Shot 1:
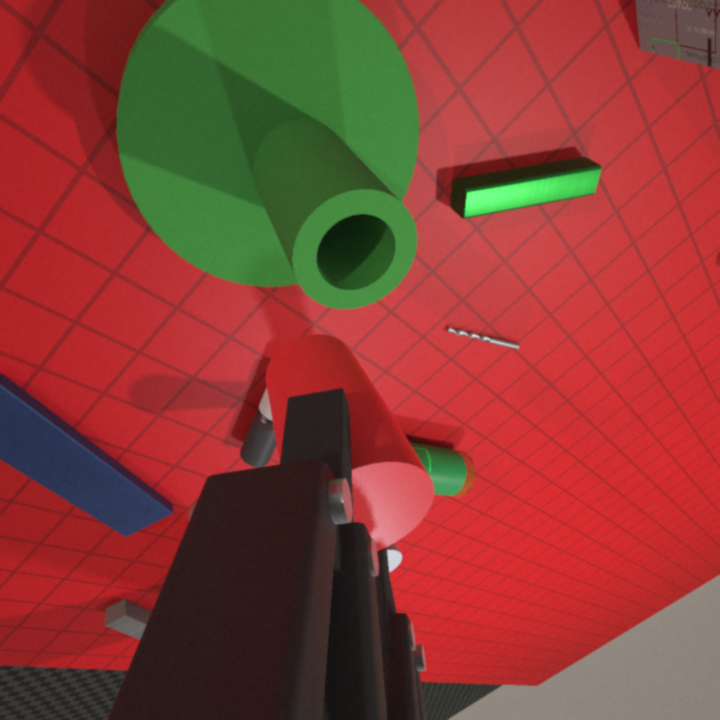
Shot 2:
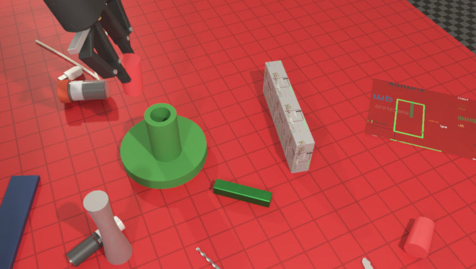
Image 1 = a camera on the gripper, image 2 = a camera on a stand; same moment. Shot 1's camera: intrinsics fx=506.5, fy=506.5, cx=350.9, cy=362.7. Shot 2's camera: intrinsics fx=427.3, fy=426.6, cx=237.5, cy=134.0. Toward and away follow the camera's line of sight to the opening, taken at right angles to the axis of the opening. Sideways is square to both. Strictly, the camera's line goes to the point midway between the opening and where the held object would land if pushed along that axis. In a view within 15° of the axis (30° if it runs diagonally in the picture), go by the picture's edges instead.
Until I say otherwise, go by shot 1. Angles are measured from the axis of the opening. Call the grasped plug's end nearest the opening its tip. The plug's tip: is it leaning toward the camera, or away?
away
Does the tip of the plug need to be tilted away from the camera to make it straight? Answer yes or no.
no
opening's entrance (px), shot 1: (356, 253)
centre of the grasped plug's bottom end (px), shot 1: (311, 372)
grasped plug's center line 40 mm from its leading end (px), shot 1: (366, 512)
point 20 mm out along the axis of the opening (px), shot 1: (380, 289)
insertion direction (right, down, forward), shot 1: [-0.30, -0.62, 0.72]
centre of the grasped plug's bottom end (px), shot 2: (133, 90)
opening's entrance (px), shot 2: (160, 114)
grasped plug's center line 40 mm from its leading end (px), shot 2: (127, 60)
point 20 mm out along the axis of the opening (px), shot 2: (158, 102)
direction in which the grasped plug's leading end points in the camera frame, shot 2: [-0.02, 0.68, 0.73]
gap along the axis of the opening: 38.1 mm
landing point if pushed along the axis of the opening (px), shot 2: (139, 113)
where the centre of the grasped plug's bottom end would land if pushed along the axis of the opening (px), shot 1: (278, 287)
